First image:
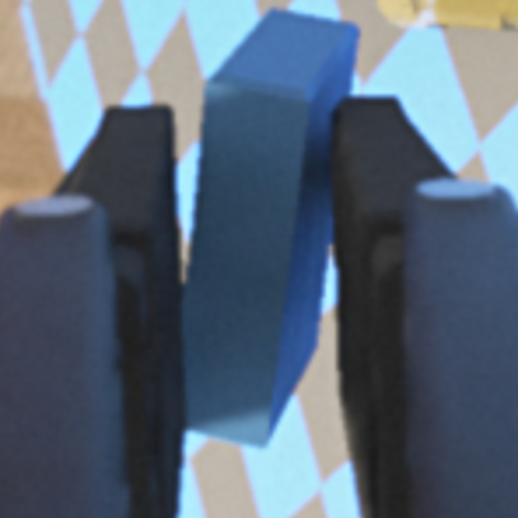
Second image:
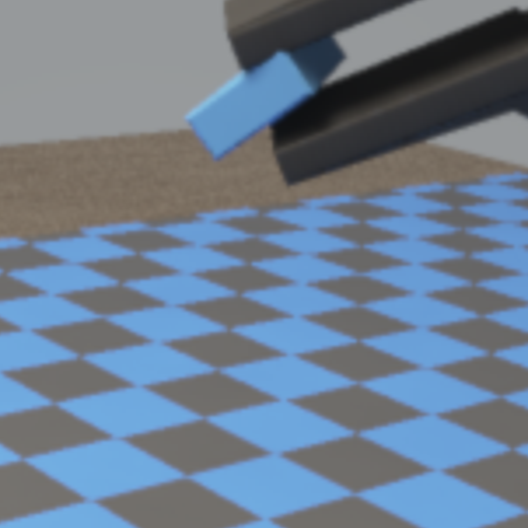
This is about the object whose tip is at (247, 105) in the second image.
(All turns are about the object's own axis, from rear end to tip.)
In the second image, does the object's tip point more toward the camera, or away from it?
toward
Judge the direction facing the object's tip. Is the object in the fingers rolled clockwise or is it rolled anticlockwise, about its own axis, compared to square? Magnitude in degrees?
anticlockwise, 16 degrees
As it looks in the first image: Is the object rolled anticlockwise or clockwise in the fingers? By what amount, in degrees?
clockwise, 16 degrees
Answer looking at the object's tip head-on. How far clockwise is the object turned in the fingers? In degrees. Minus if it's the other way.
-16
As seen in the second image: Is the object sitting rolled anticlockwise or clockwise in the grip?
anticlockwise
